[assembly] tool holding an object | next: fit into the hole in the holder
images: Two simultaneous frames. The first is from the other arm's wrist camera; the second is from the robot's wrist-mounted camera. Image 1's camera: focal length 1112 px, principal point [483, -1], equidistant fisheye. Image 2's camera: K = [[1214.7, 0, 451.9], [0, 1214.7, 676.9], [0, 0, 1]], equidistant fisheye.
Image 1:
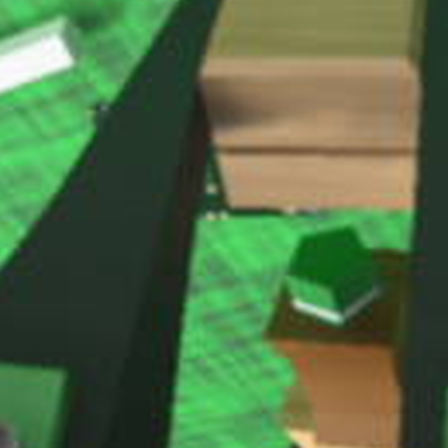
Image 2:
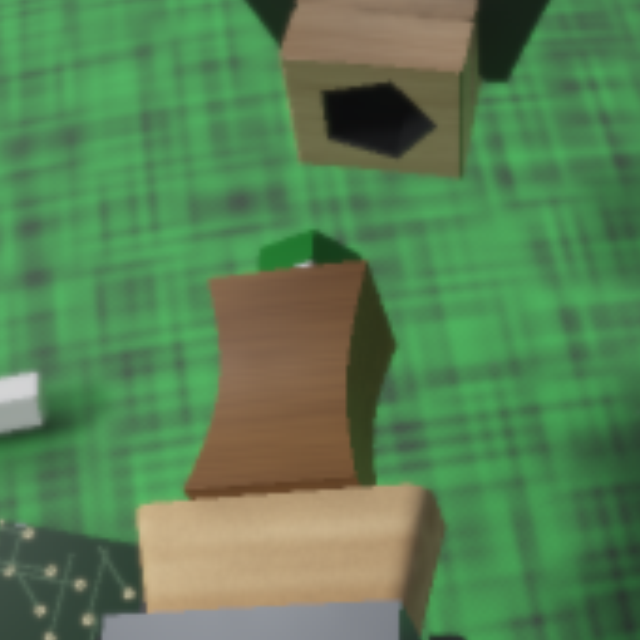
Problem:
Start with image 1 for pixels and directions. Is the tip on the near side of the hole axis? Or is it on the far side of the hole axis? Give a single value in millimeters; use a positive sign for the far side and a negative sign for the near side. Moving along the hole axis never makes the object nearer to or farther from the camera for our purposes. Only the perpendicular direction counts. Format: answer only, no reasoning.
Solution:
2.2

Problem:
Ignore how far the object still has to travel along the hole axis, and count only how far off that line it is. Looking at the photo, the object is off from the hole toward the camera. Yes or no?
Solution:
No

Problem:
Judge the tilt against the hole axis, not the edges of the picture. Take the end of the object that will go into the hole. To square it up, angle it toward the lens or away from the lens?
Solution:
Toward the lens

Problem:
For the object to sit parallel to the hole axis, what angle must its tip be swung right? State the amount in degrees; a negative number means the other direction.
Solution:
7

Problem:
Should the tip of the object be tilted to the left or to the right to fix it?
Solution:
The tip should be tilted to the right.

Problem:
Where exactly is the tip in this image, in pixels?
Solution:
[327, 256]

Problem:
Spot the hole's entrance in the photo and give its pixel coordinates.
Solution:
[338, 143]

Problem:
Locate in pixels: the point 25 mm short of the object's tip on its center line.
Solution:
[364, 355]

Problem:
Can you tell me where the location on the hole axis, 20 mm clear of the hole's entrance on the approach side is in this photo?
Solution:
[352, 240]

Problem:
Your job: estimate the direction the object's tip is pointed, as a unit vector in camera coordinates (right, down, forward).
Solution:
[-0.15, -0.82, -0.55]

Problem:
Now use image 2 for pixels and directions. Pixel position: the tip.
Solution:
[310, 259]

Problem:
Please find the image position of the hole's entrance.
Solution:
[374, 120]

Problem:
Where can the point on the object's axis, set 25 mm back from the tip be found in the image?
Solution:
[298, 416]

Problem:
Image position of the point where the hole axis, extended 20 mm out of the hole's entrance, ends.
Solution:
[348, 227]

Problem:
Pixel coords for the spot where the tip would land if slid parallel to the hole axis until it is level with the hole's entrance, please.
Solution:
[345, 123]

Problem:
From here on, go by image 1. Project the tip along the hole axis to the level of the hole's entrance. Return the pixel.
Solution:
[307, 137]

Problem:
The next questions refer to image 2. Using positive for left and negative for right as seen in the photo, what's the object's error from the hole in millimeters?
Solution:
+4.0 mm
